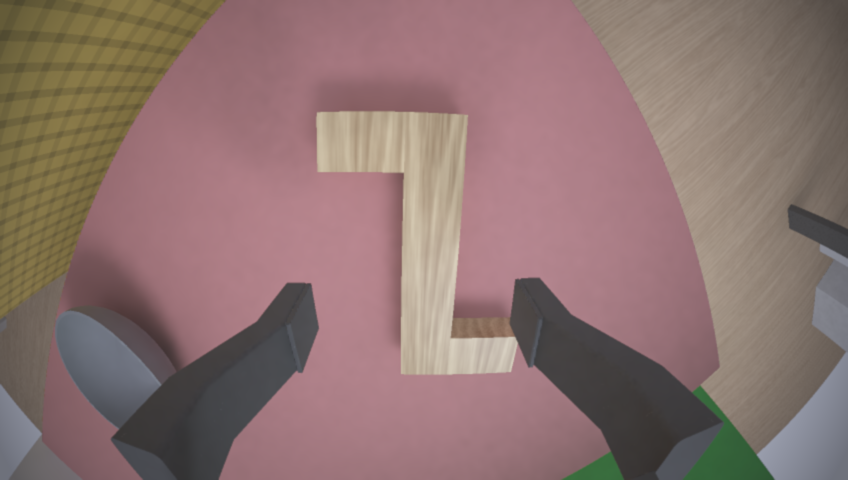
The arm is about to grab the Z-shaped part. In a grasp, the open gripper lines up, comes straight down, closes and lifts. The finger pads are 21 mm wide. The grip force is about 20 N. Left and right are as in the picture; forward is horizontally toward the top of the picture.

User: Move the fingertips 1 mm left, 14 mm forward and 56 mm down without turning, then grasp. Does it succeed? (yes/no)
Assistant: yes

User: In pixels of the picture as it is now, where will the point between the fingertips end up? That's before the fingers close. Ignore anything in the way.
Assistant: (409, 226)

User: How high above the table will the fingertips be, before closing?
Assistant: 15 mm

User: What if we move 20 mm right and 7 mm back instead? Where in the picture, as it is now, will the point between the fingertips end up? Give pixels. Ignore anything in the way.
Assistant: (465, 319)

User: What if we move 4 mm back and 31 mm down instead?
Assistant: (413, 279)
